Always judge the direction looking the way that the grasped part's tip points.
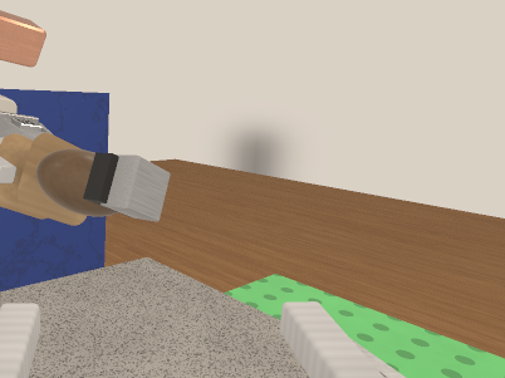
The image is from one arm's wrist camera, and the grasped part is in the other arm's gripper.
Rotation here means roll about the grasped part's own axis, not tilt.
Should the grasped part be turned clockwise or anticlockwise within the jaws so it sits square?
clockwise
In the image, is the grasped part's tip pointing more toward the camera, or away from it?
toward
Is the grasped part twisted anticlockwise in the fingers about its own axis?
yes
